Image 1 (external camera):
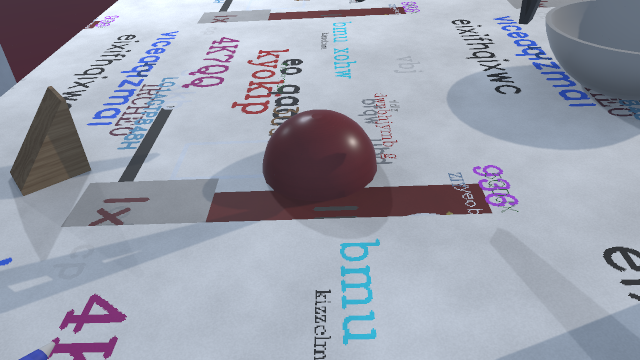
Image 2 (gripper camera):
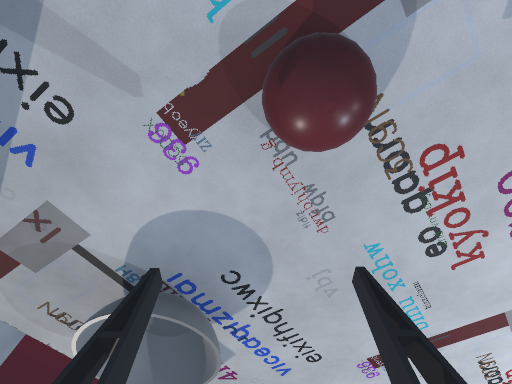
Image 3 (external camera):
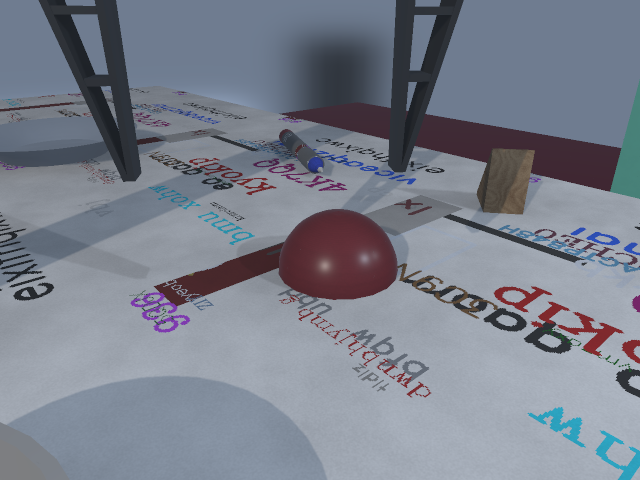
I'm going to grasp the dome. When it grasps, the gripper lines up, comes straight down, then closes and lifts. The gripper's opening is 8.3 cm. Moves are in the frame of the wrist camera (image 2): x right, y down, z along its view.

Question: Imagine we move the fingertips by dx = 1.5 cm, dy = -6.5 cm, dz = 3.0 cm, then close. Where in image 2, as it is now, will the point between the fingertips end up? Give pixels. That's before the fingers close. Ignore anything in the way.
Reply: (285, 137)

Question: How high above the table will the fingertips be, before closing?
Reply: 1.2 cm

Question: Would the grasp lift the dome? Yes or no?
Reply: No

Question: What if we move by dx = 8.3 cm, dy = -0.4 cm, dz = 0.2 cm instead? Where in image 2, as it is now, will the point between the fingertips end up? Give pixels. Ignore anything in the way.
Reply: (446, 265)

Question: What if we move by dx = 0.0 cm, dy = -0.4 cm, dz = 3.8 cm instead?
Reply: (256, 246)
